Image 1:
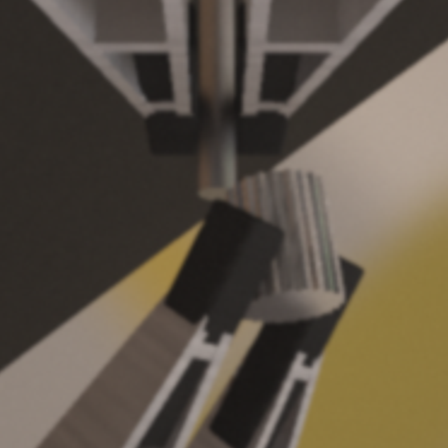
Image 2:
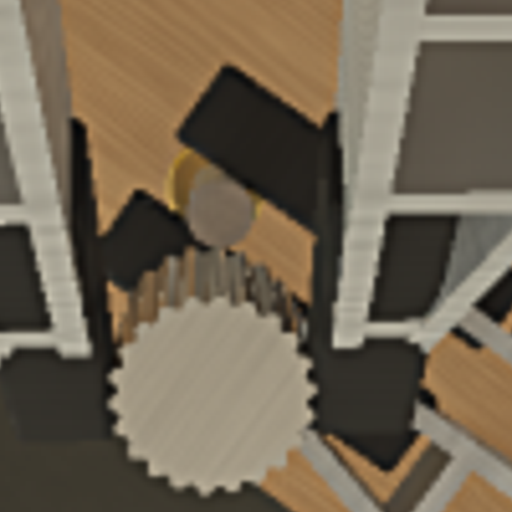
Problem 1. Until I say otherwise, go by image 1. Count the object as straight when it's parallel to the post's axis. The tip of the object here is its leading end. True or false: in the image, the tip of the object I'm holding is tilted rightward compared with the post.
False
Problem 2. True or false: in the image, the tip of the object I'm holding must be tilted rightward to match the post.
True
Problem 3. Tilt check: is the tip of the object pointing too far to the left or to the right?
left
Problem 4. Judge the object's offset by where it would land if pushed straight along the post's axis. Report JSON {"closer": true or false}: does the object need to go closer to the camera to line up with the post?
{"closer": false}
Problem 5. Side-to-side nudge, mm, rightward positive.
-9.7 mm
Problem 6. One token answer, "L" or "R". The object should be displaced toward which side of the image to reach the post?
L
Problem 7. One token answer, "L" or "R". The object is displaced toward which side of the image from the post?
R
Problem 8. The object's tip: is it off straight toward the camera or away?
Away, by 4.3°.
